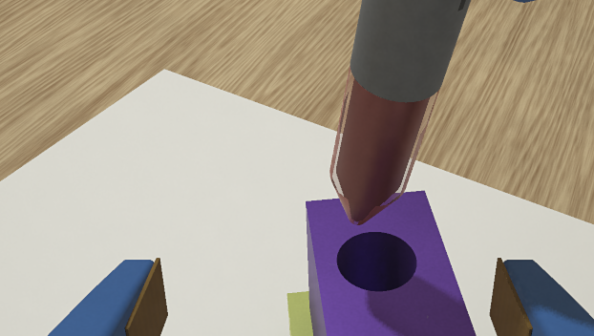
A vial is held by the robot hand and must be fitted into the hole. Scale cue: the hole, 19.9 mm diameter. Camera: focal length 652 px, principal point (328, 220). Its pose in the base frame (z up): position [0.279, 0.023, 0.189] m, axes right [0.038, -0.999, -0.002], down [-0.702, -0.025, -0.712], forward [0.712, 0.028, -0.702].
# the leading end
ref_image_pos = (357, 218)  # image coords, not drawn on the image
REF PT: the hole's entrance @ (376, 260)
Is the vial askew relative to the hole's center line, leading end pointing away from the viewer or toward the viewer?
away
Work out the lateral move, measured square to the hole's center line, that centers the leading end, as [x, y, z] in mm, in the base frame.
[4.0, -5.3, 0.0]
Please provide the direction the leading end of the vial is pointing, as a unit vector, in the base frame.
[0.14, 0.13, -0.98]
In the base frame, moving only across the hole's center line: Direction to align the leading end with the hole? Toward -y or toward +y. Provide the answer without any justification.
-y
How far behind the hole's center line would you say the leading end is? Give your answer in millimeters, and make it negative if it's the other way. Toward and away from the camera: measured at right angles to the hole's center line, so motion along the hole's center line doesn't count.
-4.2
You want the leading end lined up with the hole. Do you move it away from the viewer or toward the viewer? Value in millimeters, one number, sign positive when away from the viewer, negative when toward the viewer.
4.2
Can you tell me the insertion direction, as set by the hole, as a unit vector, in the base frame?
[0.00, 0.00, -1.00]
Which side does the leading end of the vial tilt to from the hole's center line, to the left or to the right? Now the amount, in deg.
left, 8 degrees
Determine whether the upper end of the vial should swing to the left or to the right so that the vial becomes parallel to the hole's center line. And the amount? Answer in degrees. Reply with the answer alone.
left, 8 degrees
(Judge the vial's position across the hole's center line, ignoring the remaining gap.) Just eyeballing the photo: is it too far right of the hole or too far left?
It's too far left.
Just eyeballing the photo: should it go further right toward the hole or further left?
It should go further right.
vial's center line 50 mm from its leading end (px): (406, 34)
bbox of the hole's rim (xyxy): [336, 231, 416, 291]
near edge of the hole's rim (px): (375, 291)
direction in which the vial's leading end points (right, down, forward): [-0.13, 0.60, 0.79]
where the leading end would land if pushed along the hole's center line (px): (355, 271)
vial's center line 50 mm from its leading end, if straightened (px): (365, 8)
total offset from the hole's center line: 6.6 mm
